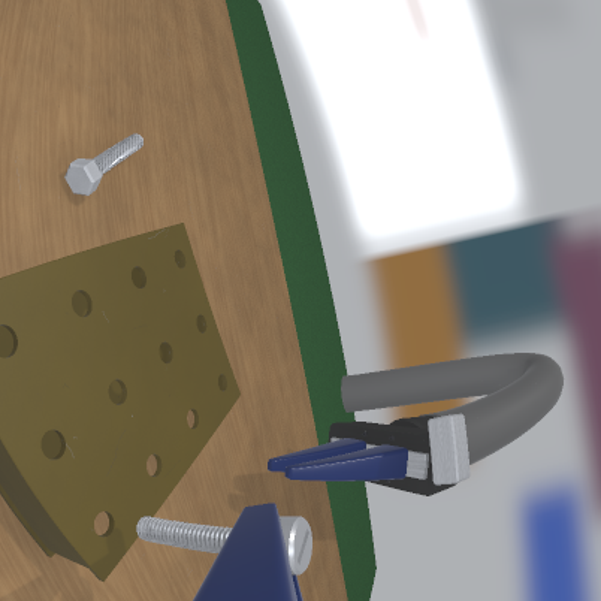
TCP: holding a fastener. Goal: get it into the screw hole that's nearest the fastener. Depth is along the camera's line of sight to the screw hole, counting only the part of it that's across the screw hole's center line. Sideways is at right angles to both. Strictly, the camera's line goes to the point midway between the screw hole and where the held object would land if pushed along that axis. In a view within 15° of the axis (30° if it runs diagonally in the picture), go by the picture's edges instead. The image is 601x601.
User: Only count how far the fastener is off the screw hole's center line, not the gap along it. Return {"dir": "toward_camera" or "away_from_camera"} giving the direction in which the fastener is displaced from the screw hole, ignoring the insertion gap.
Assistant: {"dir": "away_from_camera"}
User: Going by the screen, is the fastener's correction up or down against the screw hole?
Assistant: The correction is down on the screen.
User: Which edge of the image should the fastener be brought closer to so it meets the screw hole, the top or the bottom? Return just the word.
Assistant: bottom
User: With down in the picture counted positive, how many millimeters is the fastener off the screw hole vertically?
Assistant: -2.8 mm
